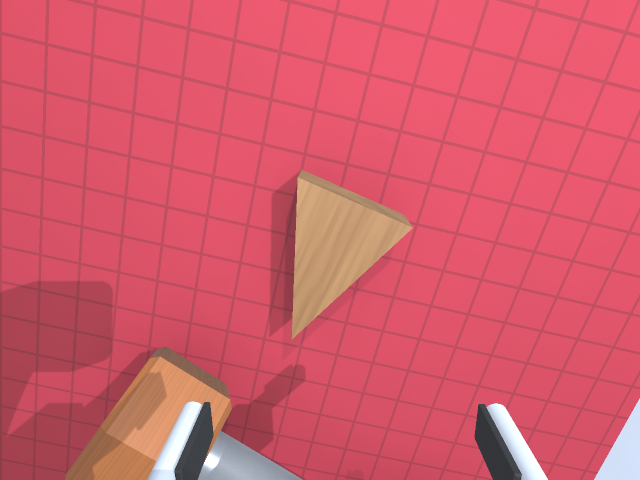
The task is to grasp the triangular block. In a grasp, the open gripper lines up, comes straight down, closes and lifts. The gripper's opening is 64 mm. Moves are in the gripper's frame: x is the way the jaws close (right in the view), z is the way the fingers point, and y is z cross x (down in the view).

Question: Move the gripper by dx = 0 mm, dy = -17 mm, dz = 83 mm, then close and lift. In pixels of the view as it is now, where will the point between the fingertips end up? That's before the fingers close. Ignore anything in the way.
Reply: [337, 245]

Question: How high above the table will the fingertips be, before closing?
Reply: 9 mm

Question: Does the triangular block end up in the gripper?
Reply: Yes
